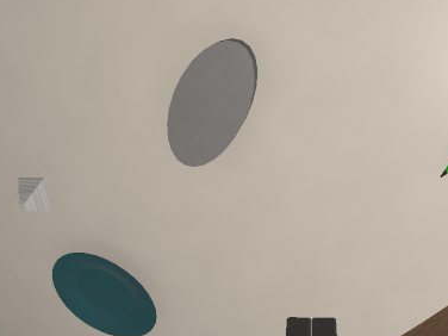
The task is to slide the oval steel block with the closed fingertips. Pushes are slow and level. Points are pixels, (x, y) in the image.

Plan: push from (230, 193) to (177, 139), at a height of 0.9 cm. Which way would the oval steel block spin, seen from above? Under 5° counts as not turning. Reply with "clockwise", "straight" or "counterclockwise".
clockwise
